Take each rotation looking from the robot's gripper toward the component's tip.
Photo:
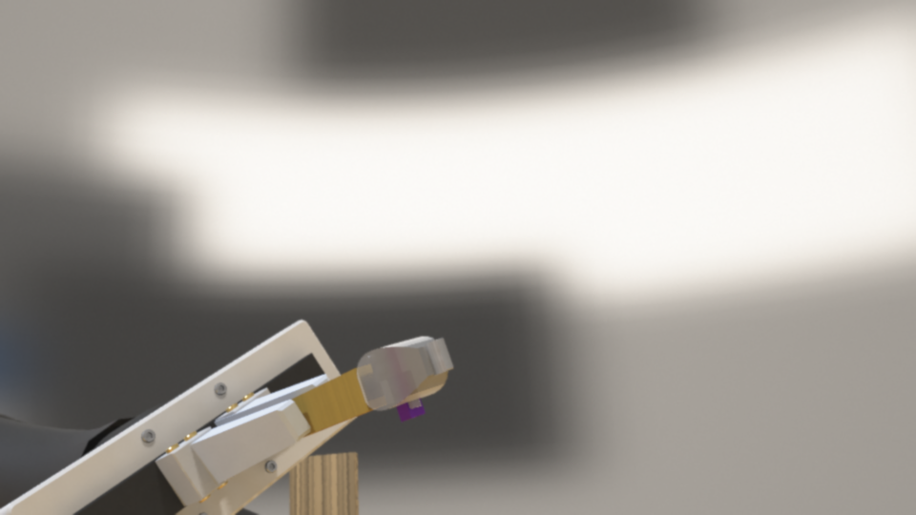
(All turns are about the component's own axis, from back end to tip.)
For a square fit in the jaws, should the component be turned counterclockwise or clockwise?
clockwise

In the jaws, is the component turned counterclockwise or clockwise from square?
counterclockwise
